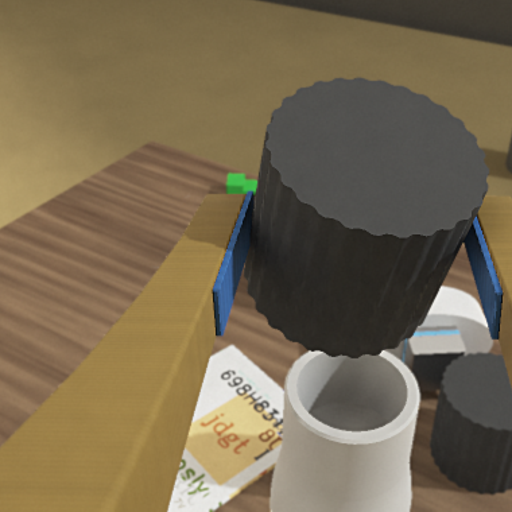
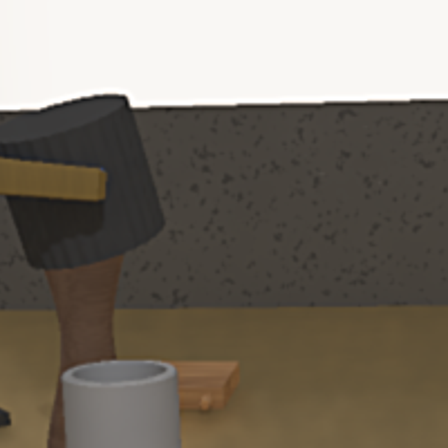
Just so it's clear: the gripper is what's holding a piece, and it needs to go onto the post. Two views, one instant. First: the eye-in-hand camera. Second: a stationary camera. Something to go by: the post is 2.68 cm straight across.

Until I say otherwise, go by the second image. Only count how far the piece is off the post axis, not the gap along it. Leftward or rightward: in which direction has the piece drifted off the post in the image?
Leftward
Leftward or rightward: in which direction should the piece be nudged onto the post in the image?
Rightward
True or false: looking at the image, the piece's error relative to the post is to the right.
False
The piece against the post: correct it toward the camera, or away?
toward the camera
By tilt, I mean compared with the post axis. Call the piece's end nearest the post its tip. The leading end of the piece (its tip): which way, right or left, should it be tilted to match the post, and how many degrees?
Left, 14°
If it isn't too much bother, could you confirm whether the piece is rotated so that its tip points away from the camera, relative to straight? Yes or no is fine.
Yes
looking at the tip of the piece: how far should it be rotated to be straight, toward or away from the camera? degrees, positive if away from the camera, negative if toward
-9°
